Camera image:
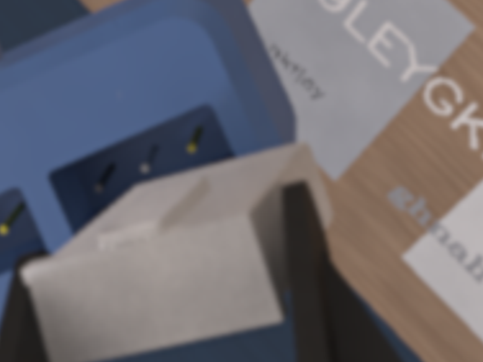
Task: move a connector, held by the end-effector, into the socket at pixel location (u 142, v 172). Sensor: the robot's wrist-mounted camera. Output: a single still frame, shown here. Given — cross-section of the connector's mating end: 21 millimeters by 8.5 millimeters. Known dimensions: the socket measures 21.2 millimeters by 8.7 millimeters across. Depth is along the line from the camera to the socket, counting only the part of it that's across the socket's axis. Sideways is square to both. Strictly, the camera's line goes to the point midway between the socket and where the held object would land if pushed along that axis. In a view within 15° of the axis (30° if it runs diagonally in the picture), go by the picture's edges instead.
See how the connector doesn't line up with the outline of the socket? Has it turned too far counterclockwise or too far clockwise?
clockwise

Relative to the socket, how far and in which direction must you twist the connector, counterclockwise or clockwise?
Twist it 5° counterclockwise.

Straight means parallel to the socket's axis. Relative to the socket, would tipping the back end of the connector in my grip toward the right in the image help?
Yes

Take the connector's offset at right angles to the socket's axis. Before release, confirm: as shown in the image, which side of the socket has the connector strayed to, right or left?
Right

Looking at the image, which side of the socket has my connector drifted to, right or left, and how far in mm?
Right, 10.2 mm

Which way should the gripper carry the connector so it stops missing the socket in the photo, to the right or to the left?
It should carry it to the left.

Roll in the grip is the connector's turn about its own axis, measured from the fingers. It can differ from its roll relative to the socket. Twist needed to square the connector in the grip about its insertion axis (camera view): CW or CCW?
CW

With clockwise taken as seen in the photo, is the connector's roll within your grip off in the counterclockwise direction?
Yes
